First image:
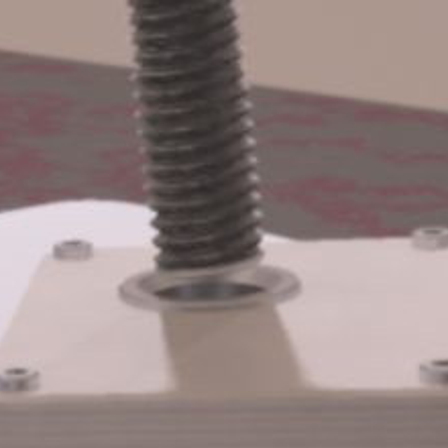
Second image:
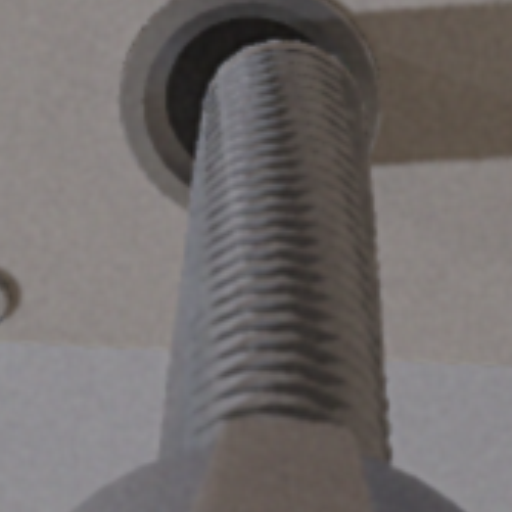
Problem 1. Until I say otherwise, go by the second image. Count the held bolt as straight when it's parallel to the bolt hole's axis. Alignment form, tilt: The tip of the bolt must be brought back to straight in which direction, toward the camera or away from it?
The tip must be brought back 6° away from the camera.
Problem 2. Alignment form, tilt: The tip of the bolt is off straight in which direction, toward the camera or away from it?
The tip is off straight by 6° toward the camera.
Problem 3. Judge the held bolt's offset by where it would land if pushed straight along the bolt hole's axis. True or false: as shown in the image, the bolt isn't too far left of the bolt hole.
True
